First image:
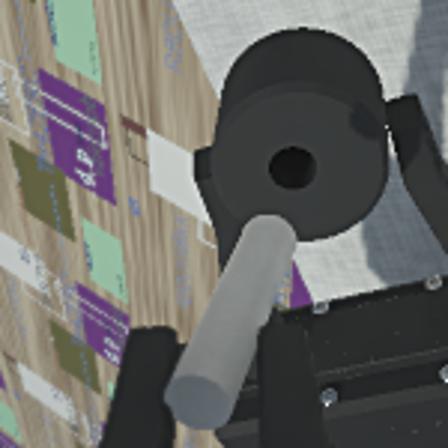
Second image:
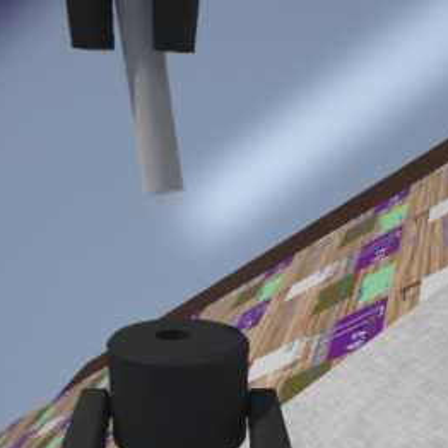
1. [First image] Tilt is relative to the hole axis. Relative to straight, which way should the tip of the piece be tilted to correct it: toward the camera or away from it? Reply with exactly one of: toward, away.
toward

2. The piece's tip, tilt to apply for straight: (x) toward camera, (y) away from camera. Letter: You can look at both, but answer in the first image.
x

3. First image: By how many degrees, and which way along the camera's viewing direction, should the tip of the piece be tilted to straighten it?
4° toward the camera

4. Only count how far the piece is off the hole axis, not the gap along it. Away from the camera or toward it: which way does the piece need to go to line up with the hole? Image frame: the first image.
away

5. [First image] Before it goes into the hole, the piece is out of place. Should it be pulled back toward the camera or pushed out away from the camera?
Pushed out

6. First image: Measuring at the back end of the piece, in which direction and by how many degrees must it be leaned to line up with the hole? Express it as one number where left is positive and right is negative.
-10°

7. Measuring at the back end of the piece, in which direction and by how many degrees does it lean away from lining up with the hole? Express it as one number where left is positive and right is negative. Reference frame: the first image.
+10°

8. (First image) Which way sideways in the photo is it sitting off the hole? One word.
left

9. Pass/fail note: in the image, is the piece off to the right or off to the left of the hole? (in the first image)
Off to the left

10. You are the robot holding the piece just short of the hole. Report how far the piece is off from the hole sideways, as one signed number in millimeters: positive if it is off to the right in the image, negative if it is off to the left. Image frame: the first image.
-3.4 mm
